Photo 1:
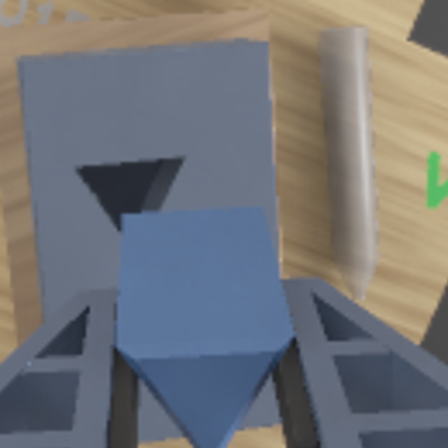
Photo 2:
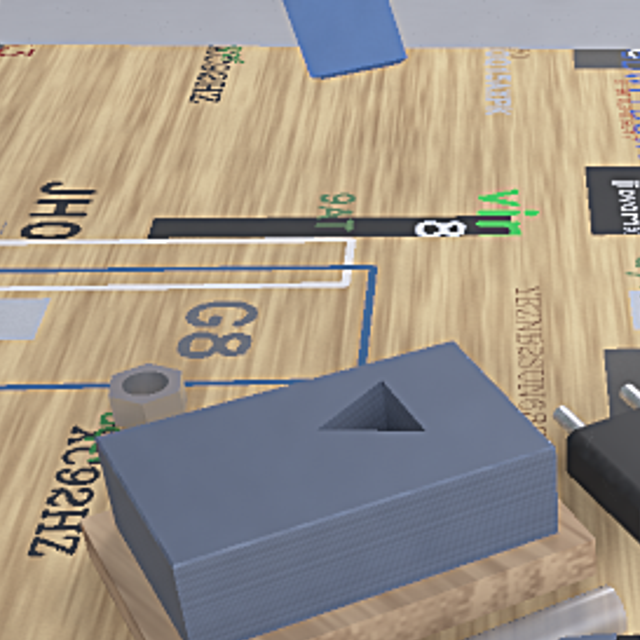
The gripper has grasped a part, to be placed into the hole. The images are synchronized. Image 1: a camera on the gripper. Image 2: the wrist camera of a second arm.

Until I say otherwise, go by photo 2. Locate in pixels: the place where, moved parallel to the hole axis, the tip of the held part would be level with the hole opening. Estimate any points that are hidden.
(399, 404)
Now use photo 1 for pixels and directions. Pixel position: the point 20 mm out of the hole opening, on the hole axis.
(146, 212)
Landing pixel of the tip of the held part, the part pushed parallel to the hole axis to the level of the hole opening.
(126, 164)
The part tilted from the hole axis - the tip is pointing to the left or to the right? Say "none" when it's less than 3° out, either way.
right
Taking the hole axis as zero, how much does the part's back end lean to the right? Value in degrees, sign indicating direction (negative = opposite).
-8
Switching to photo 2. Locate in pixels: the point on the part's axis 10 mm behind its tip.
(346, 9)
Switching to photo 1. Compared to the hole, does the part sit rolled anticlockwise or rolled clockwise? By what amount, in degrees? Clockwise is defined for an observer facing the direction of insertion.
0°
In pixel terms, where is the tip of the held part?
(194, 243)
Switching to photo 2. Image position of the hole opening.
(374, 413)
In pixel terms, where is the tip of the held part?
(364, 63)
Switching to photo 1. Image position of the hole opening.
(132, 194)
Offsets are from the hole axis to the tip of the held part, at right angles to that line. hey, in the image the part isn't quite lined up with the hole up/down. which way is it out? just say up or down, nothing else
up
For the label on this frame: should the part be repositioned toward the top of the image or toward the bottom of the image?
Bottom
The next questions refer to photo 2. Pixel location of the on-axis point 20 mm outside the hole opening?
(365, 331)
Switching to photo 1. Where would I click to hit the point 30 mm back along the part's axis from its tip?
(204, 352)
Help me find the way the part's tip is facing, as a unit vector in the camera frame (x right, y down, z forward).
[-0.02, -0.39, 0.92]
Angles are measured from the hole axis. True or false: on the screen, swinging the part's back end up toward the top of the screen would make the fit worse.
False
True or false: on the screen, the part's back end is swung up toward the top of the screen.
False
